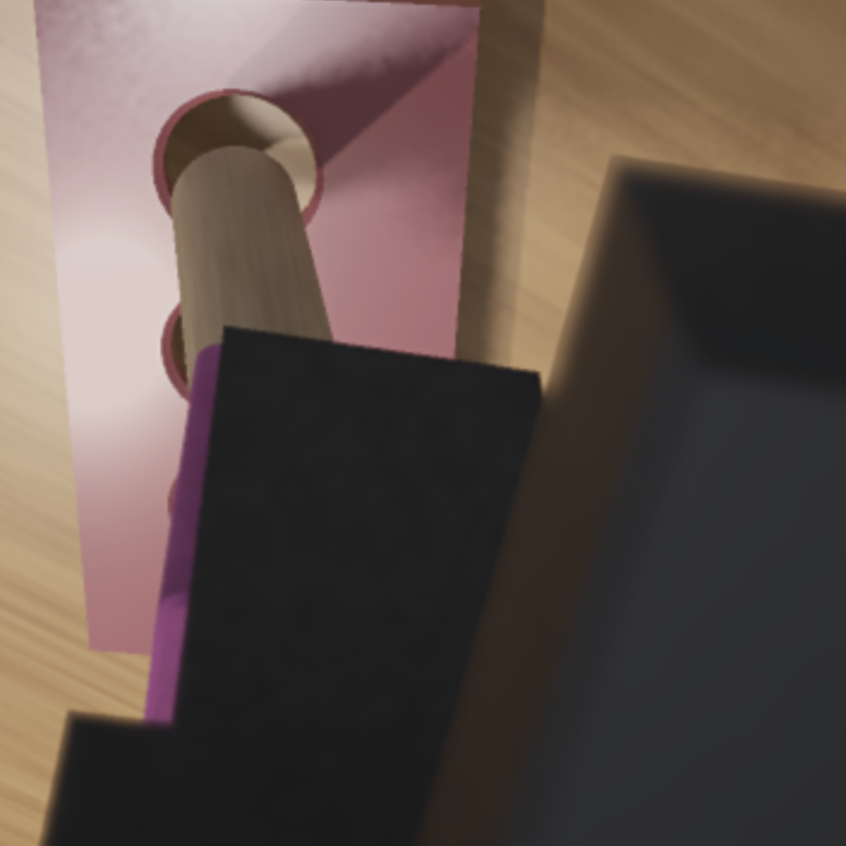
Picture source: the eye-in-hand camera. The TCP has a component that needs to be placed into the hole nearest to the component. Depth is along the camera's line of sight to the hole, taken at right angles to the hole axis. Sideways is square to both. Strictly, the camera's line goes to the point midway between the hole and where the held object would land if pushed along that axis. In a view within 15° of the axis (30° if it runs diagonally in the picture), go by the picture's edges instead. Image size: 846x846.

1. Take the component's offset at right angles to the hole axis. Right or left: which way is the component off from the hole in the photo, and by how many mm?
Right, 1.0 mm
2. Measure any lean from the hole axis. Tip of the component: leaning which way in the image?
Left
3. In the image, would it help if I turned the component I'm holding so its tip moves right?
Yes
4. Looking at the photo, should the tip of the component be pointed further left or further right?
It should be pointed further right.
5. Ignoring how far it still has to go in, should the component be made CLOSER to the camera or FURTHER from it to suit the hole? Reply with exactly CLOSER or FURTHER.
FURTHER
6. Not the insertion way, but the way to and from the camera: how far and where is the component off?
0.7 mm too close to the camera
